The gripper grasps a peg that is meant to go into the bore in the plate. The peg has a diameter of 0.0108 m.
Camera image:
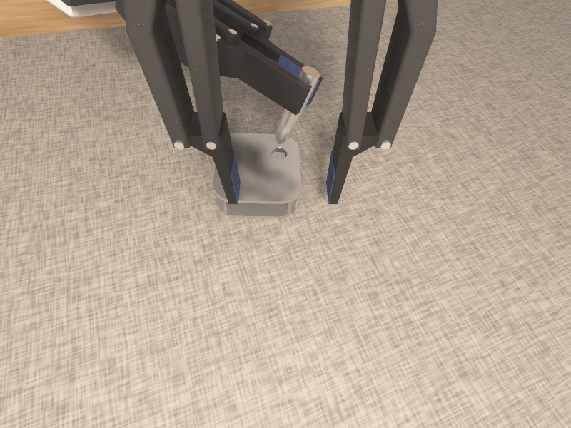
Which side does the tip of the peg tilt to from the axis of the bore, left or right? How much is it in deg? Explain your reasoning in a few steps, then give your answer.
Tip at (279, 142)
50 mm back along its center line: (310, 74)
If it were straight, that would be at (285, 75)
The difference has a component of 24.5 px right
At about 1.84 px/mm, that's 24.5 / 1.84 = 13.3 mm
Its tail end leans asin(13.3 / 50) = 15° that way, so its tip points left
So: left, 15°
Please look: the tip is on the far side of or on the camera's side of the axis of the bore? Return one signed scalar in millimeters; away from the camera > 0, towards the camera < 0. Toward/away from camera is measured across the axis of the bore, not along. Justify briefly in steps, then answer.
Tip at (279, 142), bore at (279, 153)
Gap along the axis ≈ 15.5 mm
Pushed straight in, it lands at (277, 157)
Its miss has a component of 4.9 px towards the camera
Scale that way ≈ 1.05 px/mm
Offset = 4.9 / 1.05 = 4.7 mm
So: -4.7
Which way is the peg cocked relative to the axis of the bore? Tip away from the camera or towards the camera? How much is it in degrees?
towards, 9°
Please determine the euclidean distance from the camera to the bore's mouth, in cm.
22.5 cm
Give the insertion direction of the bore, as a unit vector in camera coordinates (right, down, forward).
[-0.09, 0.51, 0.85]
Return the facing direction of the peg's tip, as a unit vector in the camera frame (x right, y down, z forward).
[-0.36, 0.59, 0.73]
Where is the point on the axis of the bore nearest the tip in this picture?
(281, 137)
